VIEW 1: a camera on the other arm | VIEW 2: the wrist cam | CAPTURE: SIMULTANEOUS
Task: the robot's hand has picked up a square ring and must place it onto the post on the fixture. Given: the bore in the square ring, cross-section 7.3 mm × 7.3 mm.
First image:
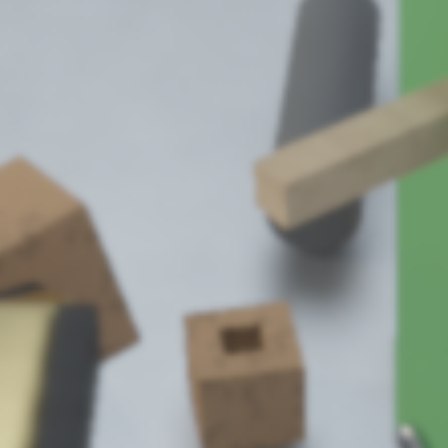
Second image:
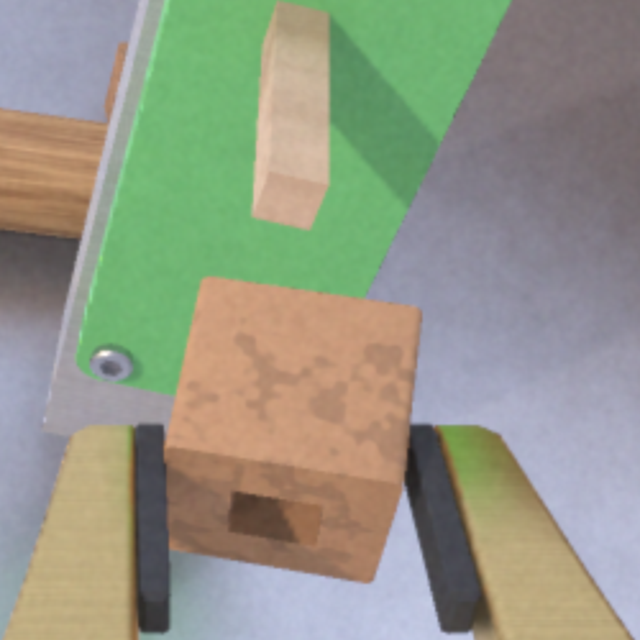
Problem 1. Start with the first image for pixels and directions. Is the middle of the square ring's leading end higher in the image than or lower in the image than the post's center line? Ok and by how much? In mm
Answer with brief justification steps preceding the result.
Leading end at (81, 246), post at (269, 195)
Gap along the axis ≈ 24.9 mm
Pushed straight on, it lands at (270, 164)
Its miss has a component of 27.6 px up in the image
Scale that way ≈ 8.88 px/mm
Offset = 27.6 / 8.88 = 3.1 mm
So: higher, 3.1 mm
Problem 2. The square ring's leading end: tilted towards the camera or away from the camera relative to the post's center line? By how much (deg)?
towards, 10 deg
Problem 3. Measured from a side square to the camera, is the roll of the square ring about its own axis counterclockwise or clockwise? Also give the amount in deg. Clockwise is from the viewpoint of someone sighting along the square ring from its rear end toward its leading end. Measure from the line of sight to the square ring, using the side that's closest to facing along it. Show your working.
Across its leading end, its midline runs from (51, 176) to (109, 313)
Square to the camera, that would run from (39, 172) to (123, 319)
So it's rolled about 29° clockwise
So: clockwise, 29 deg
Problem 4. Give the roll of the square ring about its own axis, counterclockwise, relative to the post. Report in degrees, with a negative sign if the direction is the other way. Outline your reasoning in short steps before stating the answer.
Across its leading end, its midline runs from (51, 176) to (109, 313)
Matched to the post, that would run from (59, 183) to (101, 306)
So it's rolled about 12° counterclockwise
So: 12
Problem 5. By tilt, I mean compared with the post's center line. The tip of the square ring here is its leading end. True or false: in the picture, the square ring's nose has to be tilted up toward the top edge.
False
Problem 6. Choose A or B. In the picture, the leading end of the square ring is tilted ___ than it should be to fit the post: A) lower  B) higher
B
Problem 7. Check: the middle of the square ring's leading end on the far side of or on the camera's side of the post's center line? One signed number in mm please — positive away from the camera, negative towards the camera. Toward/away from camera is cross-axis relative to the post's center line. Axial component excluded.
-3.0
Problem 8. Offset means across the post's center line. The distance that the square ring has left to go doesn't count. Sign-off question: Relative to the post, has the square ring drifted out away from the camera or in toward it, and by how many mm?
In toward the camera, 3.0 mm
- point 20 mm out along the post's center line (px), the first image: (121, 260)
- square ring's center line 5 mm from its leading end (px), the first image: (40, 269)
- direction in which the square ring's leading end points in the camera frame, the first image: [0.82, -0.49, 0.30]
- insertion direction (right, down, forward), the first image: [0.80, -0.38, 0.47]
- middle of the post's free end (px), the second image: (289, 201)
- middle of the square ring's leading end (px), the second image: (302, 351)
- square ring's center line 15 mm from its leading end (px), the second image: (277, 503)
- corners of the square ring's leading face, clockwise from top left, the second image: (201, 272), (424, 305), (392, 421), (198, 391)
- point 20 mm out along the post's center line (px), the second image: (285, 343)
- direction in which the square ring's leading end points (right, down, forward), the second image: [0.21, -0.84, 0.50]
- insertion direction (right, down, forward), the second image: [0.10, -0.76, 0.65]
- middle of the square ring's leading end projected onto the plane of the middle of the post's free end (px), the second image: (306, 169)
